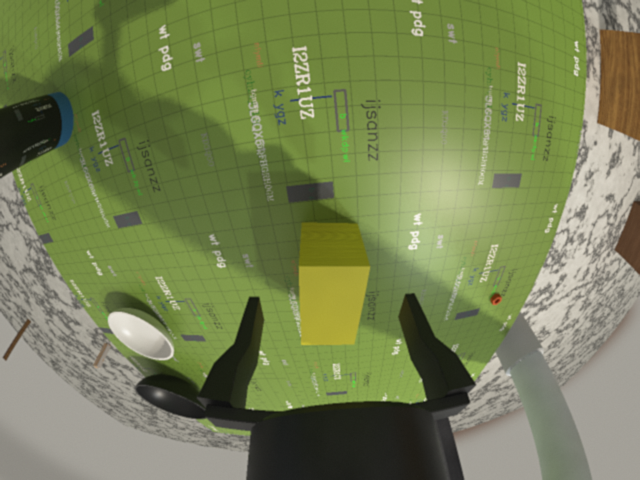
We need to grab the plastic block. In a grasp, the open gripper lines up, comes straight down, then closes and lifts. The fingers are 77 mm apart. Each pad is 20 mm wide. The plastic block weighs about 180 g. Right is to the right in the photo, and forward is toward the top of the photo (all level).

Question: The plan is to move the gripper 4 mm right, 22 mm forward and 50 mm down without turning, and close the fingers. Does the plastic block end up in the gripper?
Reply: No

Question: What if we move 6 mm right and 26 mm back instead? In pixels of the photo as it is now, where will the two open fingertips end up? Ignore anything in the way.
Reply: [278, 336] and [402, 332]

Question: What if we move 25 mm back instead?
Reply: [268, 336] and [392, 333]

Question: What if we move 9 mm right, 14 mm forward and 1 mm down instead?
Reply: [275, 289] and [421, 285]

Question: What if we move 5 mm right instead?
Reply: [270, 309] and [409, 305]

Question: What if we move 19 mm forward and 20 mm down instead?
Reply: [262, 259] and [398, 257]

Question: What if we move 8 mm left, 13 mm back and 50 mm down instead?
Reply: [263, 269] and [369, 268]

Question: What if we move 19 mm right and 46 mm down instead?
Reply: [299, 258] and [409, 256]
